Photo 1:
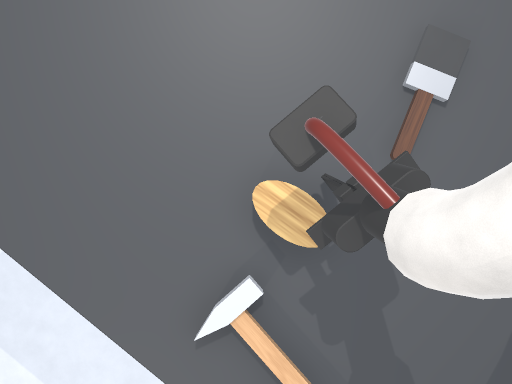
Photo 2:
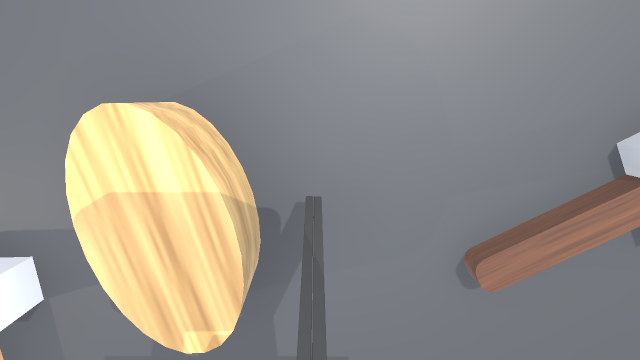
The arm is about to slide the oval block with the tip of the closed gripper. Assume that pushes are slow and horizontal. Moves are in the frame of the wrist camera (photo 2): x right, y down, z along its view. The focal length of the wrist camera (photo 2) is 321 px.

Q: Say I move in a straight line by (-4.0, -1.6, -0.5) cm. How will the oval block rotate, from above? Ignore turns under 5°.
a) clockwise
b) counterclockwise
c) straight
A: b

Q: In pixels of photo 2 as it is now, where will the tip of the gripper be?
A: (215, 178)

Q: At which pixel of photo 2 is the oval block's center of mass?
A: (180, 221)

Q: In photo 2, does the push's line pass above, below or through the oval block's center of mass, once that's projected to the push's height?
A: Above it
